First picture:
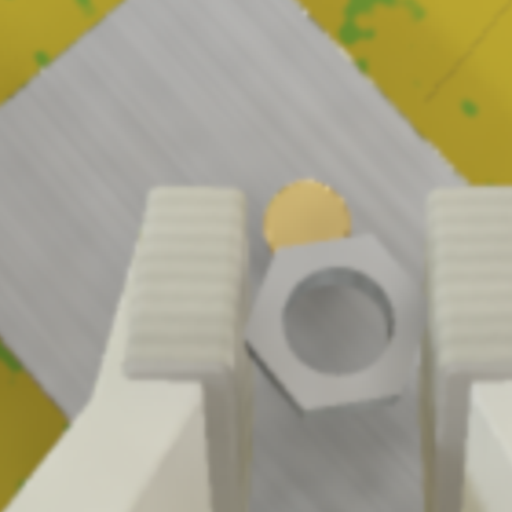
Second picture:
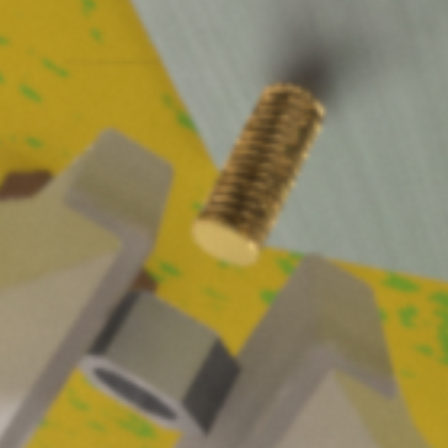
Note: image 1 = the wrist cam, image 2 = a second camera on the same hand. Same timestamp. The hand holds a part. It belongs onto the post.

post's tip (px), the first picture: (307, 222)
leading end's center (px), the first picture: (334, 335)
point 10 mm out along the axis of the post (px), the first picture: (305, 208)
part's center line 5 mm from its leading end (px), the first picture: (337, 325)
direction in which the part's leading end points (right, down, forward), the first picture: [-0.04, 0.45, 0.89]
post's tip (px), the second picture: (223, 244)
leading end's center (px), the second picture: (173, 328)
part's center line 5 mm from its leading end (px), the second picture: (145, 376)
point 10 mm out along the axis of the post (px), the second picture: (183, 325)
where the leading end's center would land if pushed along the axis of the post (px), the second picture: (240, 196)
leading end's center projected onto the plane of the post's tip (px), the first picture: (335, 343)
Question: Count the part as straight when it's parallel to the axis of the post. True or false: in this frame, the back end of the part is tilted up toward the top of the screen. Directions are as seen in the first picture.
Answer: True
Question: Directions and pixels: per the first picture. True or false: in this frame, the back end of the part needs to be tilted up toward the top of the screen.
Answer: False
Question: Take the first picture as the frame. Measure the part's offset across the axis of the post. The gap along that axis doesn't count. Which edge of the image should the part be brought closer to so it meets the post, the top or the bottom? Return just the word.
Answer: top
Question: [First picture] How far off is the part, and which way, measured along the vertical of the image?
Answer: 11.0 mm toward the bottom
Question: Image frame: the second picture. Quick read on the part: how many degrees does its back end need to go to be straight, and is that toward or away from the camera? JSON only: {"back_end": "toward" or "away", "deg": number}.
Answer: {"back_end": "toward", "deg": 7}
